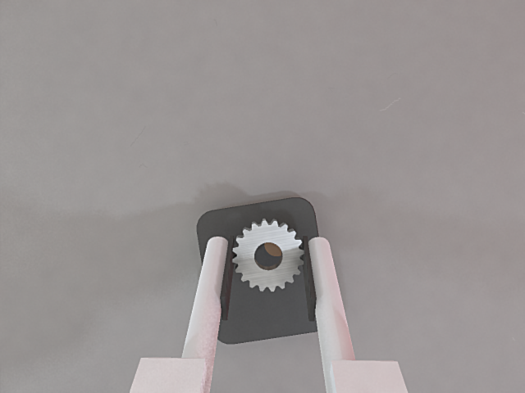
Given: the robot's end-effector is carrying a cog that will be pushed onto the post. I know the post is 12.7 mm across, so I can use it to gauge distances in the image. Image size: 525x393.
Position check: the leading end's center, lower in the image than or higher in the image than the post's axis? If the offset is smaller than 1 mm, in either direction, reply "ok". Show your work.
Leading end at [267, 252], post at [276, 244]
Gap along the axis ≈ 6.5 mm
Pushed straight on, it lands at [267, 251]
Its miss has a component of 7.3 px down in the image
Scale that way ≈ 1.94 px/mm
Offset = 7.3 / 1.94 = 3.8 mm
Answer: Lower
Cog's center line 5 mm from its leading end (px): [268, 255]
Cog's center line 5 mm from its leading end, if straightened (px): [267, 254]
